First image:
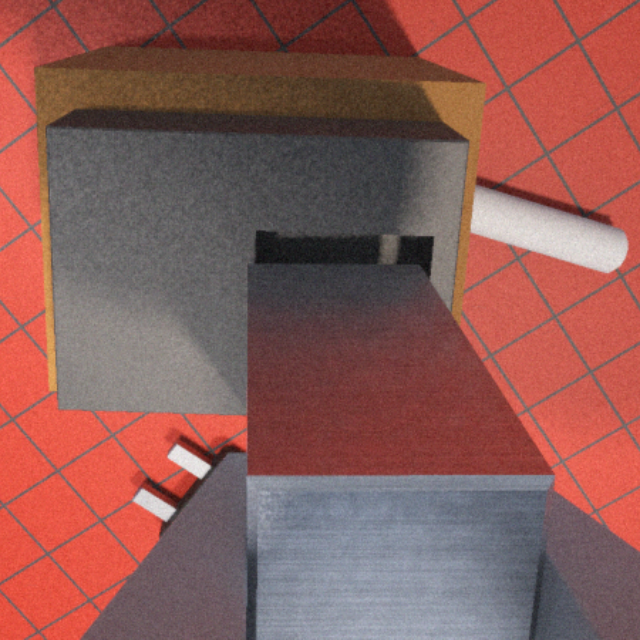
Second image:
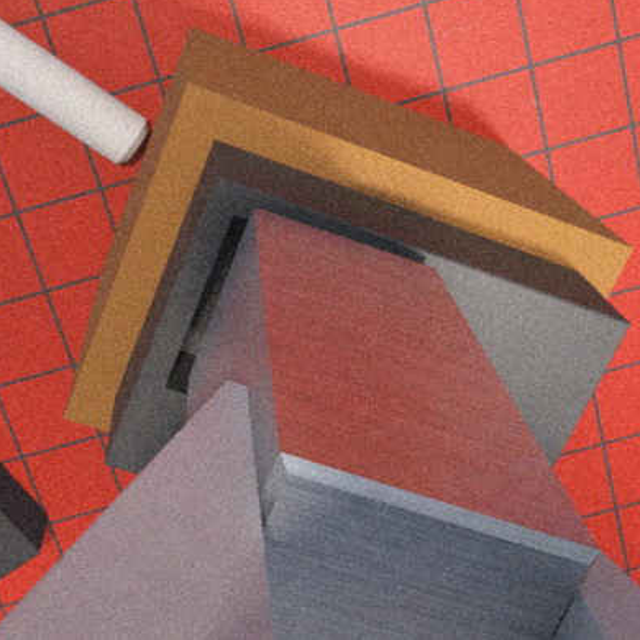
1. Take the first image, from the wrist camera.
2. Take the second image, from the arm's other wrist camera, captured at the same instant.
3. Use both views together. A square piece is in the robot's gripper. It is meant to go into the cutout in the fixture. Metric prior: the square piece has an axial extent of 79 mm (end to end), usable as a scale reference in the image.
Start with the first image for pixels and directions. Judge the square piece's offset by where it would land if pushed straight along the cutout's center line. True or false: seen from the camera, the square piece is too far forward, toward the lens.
False

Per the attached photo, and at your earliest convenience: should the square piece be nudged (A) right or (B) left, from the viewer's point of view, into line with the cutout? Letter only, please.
A

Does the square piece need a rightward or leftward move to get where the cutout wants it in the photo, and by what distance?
Rightward, 2.9 mm

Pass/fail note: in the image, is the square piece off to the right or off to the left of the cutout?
Off to the left
